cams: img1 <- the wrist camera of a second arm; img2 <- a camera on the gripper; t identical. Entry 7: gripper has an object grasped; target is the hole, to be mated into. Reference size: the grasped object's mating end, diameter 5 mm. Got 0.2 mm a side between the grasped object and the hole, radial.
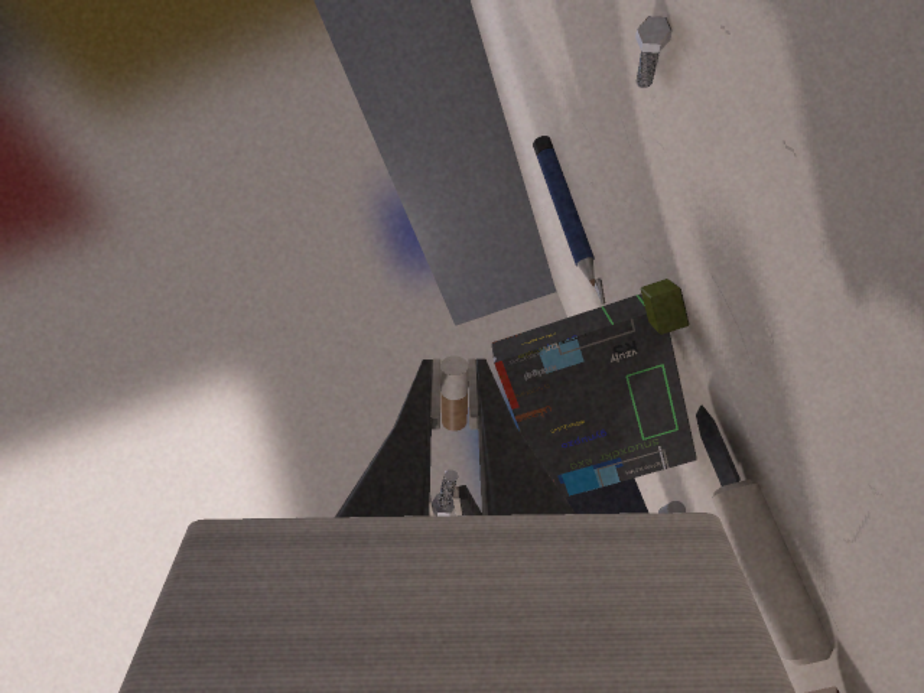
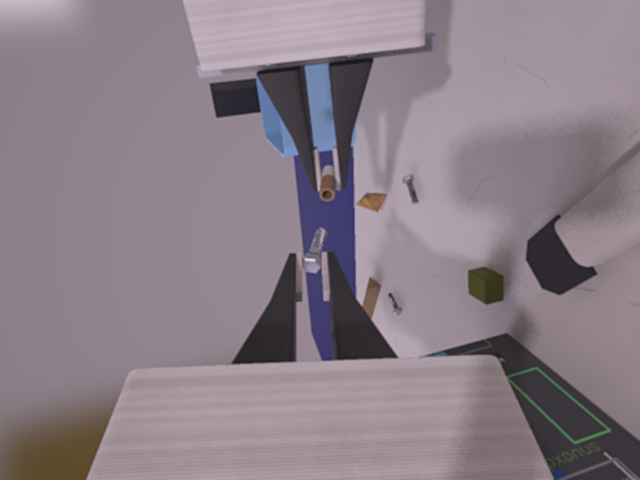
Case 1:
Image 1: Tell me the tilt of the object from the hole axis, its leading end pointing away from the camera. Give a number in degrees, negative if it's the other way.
-1

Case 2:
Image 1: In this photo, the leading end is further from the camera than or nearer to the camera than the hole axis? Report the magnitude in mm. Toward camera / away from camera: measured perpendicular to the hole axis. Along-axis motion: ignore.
Further, 0.7 mm

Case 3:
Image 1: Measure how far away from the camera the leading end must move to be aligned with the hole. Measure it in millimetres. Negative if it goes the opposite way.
-0.7

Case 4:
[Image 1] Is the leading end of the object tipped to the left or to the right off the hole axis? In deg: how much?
Right, 9°

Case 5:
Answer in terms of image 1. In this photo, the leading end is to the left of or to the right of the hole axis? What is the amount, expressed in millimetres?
Left, 1.1 mm

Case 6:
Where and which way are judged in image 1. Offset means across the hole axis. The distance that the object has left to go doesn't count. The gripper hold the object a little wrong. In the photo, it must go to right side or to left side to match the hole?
Right side
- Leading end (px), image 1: [451, 475]
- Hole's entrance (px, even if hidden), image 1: [454, 420]
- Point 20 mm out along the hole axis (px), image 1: [454, 459]
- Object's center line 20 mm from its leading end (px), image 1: [443, 505]
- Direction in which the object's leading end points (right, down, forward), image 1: [0.17, -0.71, -0.68]
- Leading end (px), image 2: [321, 232]
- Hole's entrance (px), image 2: [326, 194]
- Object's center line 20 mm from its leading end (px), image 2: [311, 262]
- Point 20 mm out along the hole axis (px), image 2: [325, 217]
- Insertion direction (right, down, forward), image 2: [0.06, -0.63, 0.77]
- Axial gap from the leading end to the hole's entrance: 30.1 mm
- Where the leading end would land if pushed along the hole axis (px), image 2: [324, 196]
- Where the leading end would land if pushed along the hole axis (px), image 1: [450, 419]

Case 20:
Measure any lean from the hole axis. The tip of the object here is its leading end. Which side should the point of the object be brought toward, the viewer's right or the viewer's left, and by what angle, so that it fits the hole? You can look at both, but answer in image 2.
The viewer's left, 9°

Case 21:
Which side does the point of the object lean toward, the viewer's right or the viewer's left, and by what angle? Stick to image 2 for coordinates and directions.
The viewer's right, 9°
